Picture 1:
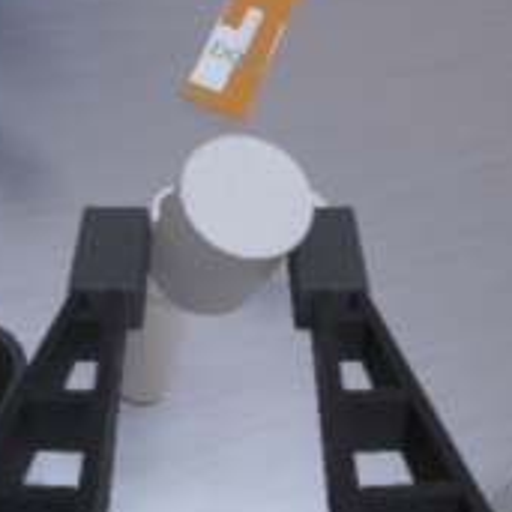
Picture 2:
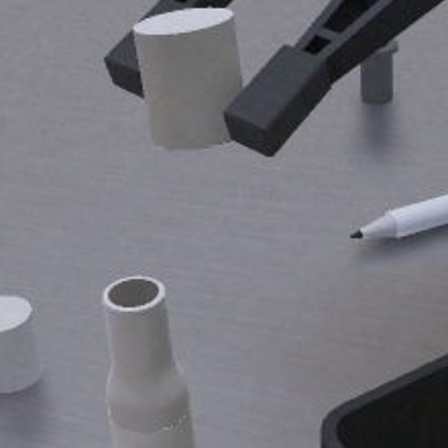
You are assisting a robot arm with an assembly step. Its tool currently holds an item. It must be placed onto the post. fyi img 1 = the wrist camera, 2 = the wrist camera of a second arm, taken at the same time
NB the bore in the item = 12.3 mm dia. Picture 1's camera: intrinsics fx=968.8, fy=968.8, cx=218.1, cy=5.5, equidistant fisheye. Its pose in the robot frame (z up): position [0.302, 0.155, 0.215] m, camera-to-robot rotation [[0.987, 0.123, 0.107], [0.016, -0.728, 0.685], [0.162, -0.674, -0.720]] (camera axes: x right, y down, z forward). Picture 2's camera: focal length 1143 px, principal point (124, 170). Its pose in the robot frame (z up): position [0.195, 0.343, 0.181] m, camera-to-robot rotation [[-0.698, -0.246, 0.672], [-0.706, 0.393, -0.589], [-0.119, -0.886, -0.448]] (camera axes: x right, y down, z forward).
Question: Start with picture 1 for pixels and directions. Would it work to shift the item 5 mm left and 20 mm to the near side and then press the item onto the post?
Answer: No. That move goes the wrong way. Swing the item's rear end 7° left, pivoting on its lower end. Shift the item 5 mm left and 20 mm to the far side. Then slide it straight on.
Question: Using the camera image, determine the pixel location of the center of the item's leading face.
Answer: (204, 260)
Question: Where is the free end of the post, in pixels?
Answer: (183, 211)
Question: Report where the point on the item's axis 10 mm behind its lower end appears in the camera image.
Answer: (225, 229)
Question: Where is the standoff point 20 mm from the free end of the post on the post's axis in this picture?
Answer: (201, 143)
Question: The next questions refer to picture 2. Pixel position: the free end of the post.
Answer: (133, 292)
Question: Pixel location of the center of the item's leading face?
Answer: (199, 133)
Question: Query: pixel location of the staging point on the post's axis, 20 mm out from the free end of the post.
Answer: (118, 186)
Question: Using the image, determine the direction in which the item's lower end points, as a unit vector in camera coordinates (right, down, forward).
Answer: [0.16, 0.93, 0.33]
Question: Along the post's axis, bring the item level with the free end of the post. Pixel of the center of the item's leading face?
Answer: (210, 239)
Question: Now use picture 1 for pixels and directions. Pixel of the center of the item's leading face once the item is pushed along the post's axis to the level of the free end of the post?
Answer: (184, 322)
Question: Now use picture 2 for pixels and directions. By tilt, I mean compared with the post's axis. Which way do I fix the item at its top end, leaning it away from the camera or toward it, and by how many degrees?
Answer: Toward the camera, 7°
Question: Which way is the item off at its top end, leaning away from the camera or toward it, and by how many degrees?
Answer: Away from the camera, 7°
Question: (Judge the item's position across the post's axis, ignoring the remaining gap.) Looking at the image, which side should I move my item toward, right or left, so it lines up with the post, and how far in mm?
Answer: Left, 14 mm
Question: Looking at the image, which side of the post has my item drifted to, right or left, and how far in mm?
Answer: Right, 14 mm
